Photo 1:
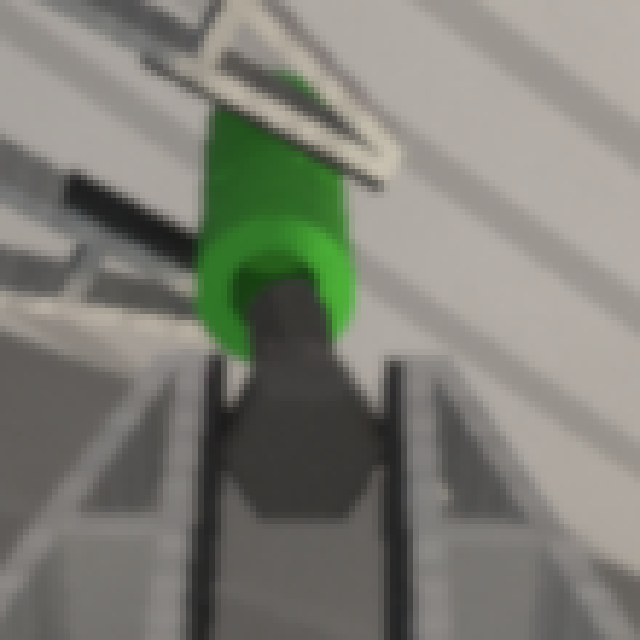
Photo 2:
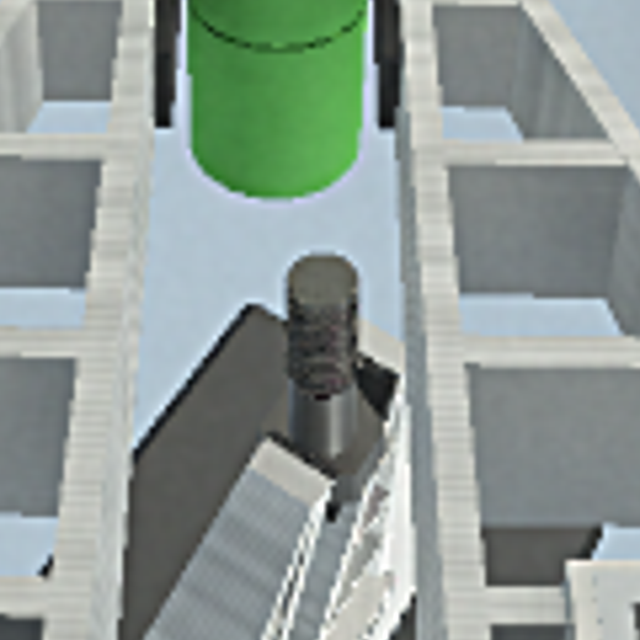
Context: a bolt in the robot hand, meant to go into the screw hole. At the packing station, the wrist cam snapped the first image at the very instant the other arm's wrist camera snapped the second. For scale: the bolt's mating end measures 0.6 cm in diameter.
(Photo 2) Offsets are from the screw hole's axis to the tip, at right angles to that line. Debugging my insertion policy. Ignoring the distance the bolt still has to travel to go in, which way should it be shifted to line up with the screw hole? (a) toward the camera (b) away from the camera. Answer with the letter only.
b
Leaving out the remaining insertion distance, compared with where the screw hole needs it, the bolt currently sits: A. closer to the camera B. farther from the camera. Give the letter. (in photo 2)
A
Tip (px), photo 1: (288,316)
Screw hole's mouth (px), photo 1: (274,293)
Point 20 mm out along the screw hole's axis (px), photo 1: (276,400)
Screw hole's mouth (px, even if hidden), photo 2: (275,137)
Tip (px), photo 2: (322,279)
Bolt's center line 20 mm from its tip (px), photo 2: (322,434)
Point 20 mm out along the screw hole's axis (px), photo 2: (272,315)
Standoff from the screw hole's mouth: 14.2 mm
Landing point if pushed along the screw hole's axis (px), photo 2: (327,149)
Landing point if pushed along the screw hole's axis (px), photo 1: (286,245)
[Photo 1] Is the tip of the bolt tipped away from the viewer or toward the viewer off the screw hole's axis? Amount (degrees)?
Away, 1°
